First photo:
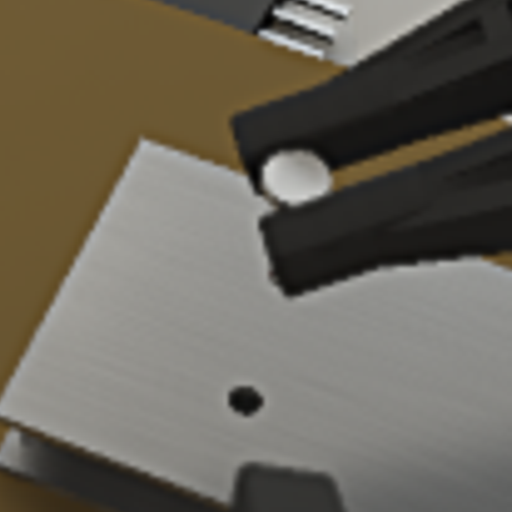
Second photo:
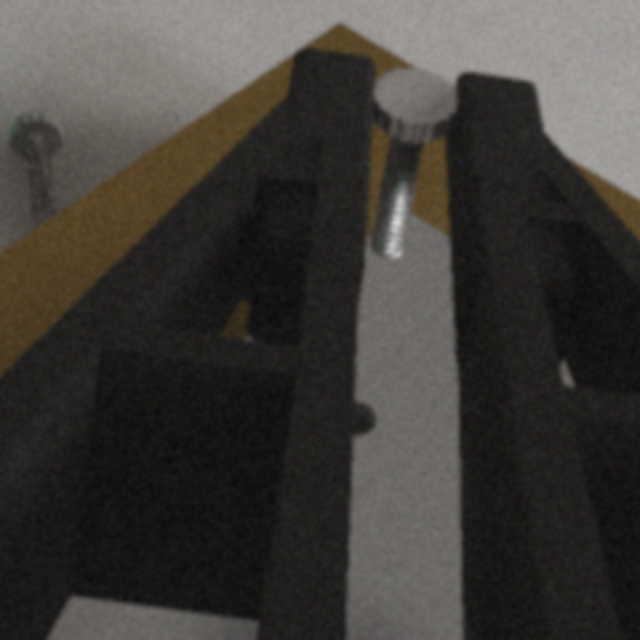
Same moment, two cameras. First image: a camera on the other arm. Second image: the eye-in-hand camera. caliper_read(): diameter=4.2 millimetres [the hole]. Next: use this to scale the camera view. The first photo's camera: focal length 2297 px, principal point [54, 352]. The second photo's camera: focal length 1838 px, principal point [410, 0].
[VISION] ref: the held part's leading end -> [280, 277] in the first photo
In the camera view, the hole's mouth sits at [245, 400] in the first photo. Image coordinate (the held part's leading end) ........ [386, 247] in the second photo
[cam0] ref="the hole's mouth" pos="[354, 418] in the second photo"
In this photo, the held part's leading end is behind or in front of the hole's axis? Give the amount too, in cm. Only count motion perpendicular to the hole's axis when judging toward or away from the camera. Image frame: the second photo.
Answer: in front, 0.16 cm
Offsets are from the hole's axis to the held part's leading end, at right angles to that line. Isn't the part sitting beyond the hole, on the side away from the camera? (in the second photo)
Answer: No
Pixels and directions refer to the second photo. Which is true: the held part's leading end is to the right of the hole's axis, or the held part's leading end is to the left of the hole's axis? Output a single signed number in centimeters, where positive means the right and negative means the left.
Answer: -0.02
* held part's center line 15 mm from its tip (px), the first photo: [294, 191]
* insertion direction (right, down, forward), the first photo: [-0.02, 0.57, 0.82]
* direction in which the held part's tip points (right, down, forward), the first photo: [-0.02, 0.57, 0.82]
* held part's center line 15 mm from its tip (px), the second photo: [411, 117]
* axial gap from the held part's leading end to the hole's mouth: 2.46 cm
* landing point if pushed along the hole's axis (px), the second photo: [350, 430]
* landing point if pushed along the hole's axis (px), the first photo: [258, 401]
